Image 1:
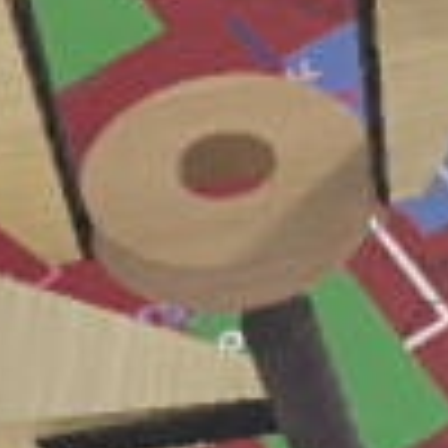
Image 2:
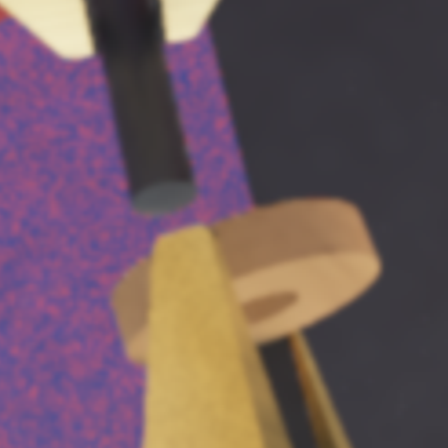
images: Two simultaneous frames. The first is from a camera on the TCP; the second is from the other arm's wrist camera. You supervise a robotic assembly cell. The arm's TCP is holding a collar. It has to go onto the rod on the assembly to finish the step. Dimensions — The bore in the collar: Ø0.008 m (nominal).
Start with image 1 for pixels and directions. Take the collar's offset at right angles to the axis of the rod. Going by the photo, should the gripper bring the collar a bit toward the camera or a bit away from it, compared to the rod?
A bit toward the camera, 5 mm.
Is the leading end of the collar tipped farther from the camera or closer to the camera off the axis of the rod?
Closer
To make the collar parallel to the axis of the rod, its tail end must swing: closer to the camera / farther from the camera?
Closer
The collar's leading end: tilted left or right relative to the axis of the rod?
Left
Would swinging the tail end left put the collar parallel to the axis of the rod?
Yes
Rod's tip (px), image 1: (276, 318)
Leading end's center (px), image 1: (233, 211)
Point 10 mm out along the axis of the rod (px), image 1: (245, 237)
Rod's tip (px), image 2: (165, 199)
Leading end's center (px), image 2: (235, 257)
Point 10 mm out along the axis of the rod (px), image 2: (188, 302)
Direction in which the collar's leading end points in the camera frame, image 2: [-0.31, -0.81, 0.50]
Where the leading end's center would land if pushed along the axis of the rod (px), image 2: (215, 176)
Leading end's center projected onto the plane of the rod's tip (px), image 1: (257, 274)
